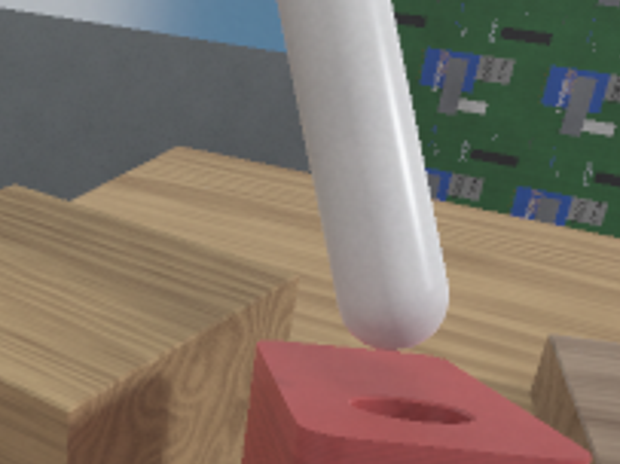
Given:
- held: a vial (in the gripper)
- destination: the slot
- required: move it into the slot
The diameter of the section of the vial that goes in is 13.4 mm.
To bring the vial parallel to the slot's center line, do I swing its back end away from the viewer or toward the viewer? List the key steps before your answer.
If it were straight, the vial would be seen about 83° from end-on
It's seen about 90° from end-on
Its back end leans 90 - 83 = 7° away from the viewer, so its tip points toward the viewer
Answer: toward
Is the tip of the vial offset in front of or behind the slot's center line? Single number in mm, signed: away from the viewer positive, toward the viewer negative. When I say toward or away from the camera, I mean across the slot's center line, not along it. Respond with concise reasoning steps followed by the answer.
Tip at (402, 349), slot at (410, 408)
Gap along the axis ≈ 6.7 mm
Pushed straight in, it lands at (394, 400)
Its miss has a component of 6.2 px away from the viewer
Scale that way ≈ 1.42 px/mm
Offset = 6.2 / 1.42 = 4.4 mm
Answer: 4.4
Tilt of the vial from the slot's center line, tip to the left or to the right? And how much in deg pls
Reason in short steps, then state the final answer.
Tip at (402, 349)
30 mm back along its center line: (356, 116)
If it were straight, that would be at (441, 102)
The difference has a component of 83.7 px to the left
At about 8.47 px/mm, that's 83.7 / 8.47 = 9.9 mm
Its back end leans asin(9.9 / 30) = 19° that way, so its tip points to the right
Answer: right, 19°
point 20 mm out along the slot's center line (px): (436, 245)
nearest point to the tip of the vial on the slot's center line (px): (419, 355)
